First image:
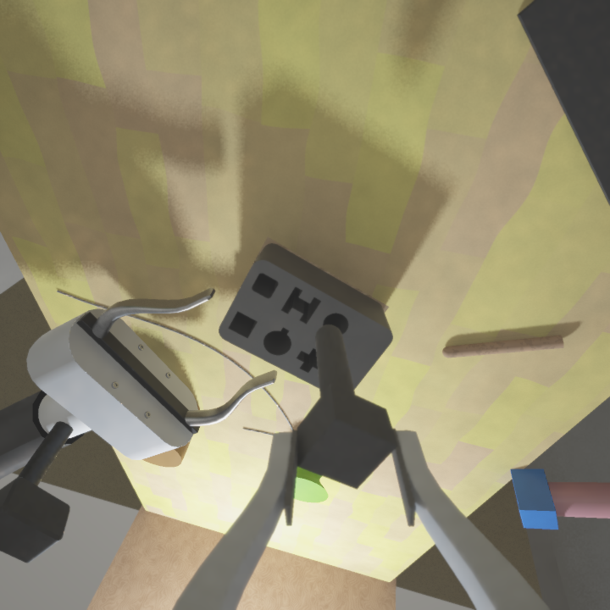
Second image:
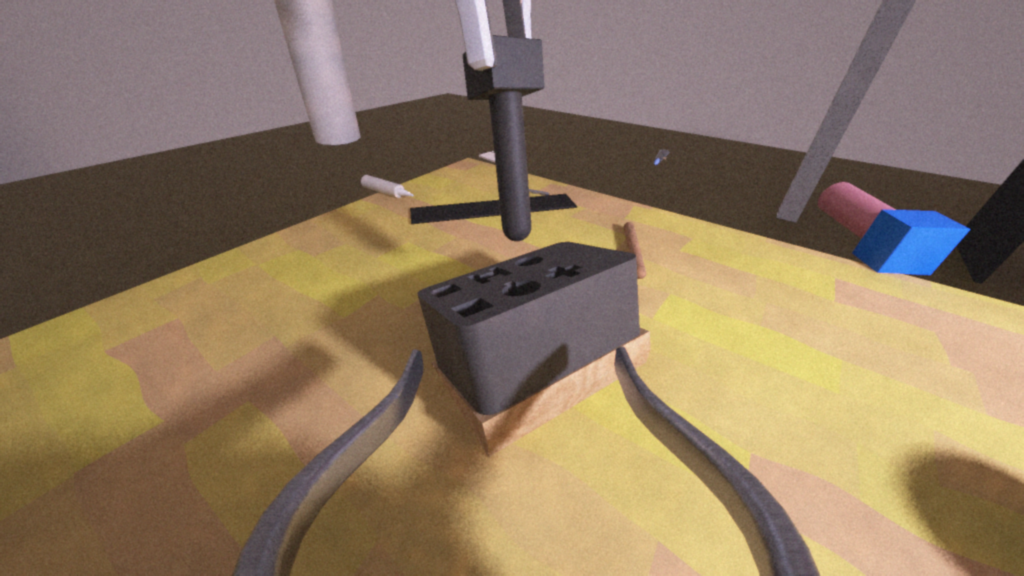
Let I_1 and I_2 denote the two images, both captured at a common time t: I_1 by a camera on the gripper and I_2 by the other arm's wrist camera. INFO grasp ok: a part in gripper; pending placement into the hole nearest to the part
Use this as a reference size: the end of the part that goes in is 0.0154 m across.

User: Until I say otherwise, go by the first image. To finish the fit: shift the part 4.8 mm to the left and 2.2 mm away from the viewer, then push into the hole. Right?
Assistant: Not yet. That move goes the wrong way. Swing the part's tail end 3.7 degrees to the left and 3.1 degrees toward the viewer, pivoting on its tip. Move the part 4.8 mm to the right and 2.2 mm away from the viewer. Then slide it straight in.
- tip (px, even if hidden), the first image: (327, 331)
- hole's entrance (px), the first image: (335, 324)
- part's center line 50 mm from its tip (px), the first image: (336, 387)
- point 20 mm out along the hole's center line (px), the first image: (336, 340)
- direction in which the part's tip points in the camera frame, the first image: [-0.02, -0.44, 0.90]
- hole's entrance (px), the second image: (529, 261)
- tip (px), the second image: (518, 241)
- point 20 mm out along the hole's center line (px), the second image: (523, 225)
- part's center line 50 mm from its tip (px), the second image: (508, 138)
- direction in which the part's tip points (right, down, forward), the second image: [0.09, 0.94, 0.32]
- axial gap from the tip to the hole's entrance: 12.9 mm
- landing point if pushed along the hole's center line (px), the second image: (521, 264)
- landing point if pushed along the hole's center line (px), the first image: (327, 321)

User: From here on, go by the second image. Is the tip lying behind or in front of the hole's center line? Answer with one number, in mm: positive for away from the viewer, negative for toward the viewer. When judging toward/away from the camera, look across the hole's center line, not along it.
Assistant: -3.4

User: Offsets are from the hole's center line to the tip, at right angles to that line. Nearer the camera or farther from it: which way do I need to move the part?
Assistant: Farther from it.
